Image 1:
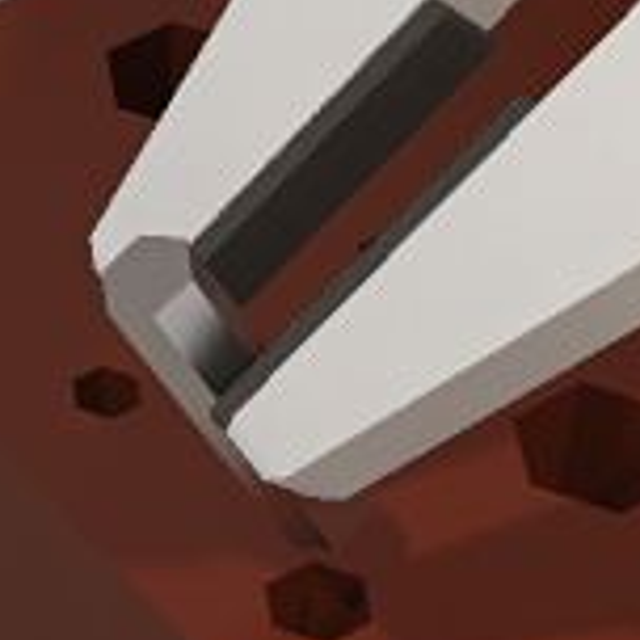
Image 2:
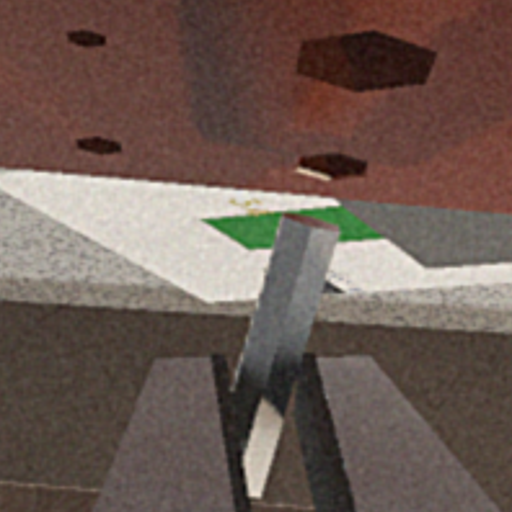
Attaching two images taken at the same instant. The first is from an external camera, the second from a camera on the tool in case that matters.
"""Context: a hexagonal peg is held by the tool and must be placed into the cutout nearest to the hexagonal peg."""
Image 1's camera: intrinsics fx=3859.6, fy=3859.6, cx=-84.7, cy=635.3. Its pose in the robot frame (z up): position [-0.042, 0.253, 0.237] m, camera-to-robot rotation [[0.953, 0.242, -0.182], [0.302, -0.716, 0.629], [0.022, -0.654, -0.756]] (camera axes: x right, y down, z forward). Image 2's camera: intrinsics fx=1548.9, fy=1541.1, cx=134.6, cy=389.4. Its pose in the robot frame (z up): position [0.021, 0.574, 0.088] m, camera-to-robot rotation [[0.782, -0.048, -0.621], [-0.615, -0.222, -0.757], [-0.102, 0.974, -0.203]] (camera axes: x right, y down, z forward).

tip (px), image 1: (327, 510)
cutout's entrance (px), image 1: (319, 600)
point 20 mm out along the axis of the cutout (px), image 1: (348, 407)
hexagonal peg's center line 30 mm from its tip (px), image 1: (152, 283)
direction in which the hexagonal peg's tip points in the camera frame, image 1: [0.46, 0.47, 0.75]
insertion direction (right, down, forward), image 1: [-0.02, 0.65, 0.76]
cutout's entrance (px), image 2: (333, 166)
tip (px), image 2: (311, 221)
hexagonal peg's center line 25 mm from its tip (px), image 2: (247, 436)
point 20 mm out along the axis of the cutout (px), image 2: (318, 345)
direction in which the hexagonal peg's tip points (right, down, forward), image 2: [0.25, -0.92, -0.29]
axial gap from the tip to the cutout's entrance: 6.9 mm
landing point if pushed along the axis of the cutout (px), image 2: (316, 160)
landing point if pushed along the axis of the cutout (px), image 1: (317, 574)

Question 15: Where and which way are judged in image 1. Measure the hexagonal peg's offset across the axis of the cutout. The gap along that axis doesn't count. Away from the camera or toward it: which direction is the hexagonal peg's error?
Away from the camera.

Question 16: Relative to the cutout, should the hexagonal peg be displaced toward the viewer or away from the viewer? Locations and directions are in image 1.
Toward the viewer

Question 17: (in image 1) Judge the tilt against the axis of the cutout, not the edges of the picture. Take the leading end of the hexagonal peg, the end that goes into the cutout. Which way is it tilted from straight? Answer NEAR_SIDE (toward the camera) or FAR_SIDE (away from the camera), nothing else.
FAR_SIDE

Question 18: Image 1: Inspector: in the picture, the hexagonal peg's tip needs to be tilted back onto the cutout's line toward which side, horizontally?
Left

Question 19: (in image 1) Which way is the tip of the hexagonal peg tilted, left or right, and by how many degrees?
Right, 27 degrees

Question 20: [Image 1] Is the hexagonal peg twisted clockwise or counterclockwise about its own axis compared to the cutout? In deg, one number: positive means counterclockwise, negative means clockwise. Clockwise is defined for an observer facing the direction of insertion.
-2

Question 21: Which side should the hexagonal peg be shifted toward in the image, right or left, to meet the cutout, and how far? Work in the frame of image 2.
Right, 1.9 mm

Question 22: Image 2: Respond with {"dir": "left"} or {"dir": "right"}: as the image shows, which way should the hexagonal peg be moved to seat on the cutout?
{"dir": "right"}

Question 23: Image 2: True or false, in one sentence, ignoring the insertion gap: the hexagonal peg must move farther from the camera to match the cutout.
True, it must move farther from the camera.

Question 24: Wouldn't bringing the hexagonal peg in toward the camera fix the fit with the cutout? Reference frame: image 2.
No
